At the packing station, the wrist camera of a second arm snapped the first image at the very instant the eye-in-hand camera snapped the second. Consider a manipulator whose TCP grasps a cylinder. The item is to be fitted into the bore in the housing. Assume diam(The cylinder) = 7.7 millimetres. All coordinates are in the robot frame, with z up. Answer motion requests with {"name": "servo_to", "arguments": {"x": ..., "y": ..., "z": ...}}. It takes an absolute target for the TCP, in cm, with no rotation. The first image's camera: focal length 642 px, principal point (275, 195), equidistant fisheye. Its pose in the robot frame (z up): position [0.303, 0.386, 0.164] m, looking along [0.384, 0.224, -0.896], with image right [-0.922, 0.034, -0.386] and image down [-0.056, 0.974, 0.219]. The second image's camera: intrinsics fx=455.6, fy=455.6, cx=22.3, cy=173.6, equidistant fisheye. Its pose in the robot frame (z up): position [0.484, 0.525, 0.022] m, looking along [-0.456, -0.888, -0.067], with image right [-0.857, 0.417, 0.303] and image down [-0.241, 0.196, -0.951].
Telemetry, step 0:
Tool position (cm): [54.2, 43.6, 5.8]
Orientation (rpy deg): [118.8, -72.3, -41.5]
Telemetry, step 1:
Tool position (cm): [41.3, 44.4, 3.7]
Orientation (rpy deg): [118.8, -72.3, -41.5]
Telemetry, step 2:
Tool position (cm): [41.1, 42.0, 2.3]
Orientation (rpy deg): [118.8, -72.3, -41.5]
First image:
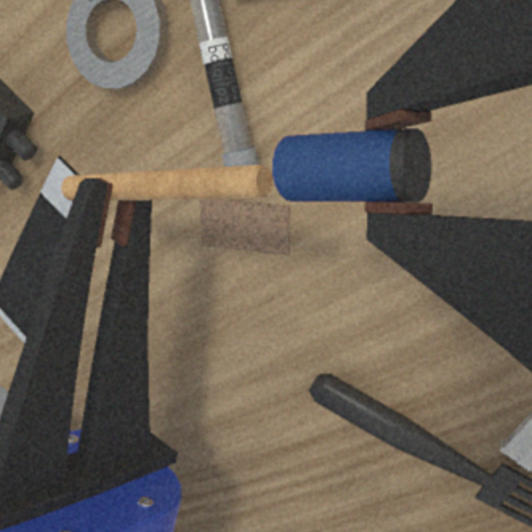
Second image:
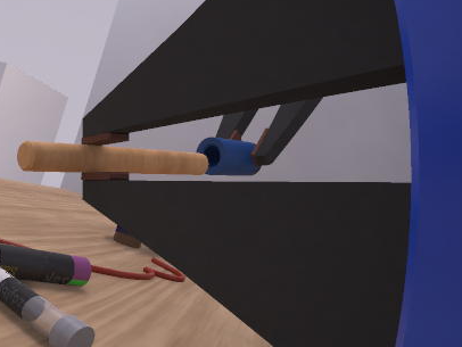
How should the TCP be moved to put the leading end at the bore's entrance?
{"name": "servo_to", "arguments": {"x": 40.2, "y": 41.6, "z": 2.8}}

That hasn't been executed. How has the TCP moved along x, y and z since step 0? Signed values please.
[-13.1, -1.6, -3.5]

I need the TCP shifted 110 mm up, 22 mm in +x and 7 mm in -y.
{"name": "servo_to", "arguments": {"x": 43.3, "y": 41.3, "z": 13.3}}
